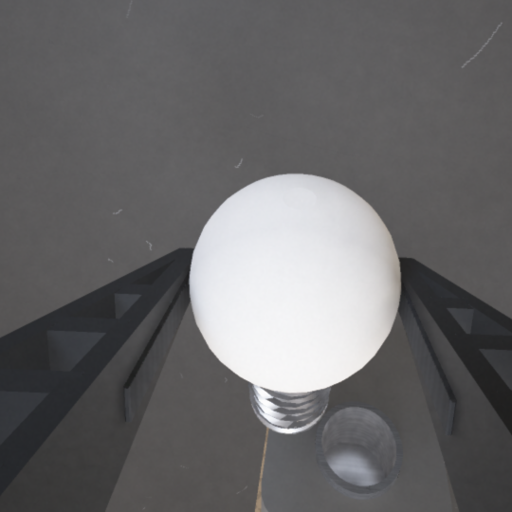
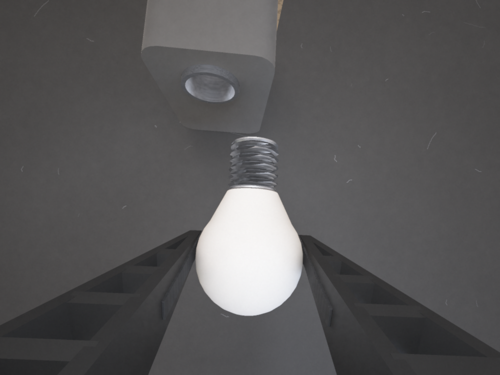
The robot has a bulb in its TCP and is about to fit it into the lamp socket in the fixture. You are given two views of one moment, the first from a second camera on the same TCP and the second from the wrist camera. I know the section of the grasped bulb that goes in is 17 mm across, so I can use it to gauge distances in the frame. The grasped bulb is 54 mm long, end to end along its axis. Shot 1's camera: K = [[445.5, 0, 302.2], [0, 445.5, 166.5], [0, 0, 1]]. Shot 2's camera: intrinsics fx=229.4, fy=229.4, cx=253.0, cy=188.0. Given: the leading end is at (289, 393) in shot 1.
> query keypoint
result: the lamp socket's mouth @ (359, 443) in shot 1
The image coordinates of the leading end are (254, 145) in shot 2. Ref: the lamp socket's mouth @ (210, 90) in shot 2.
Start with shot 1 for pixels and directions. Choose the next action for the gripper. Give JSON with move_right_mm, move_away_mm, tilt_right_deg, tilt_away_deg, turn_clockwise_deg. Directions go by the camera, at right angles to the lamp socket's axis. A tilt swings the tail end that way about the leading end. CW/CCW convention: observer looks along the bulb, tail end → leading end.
{"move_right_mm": 16.8, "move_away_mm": 3.2, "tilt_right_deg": 0, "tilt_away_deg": 4, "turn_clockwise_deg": 0}
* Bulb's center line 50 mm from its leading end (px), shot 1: (298, 218)
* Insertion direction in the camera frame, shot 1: [-0.05, 0.85, 0.53]
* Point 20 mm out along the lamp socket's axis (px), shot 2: (206, 143)
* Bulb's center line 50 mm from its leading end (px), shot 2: (247, 298)
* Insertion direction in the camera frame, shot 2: [0.05, -0.99, 0.12]
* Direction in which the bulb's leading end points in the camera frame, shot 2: [0.05, -0.98, 0.19]
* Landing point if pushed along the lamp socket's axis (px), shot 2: (257, 92)
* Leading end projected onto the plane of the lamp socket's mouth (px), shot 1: (286, 442)
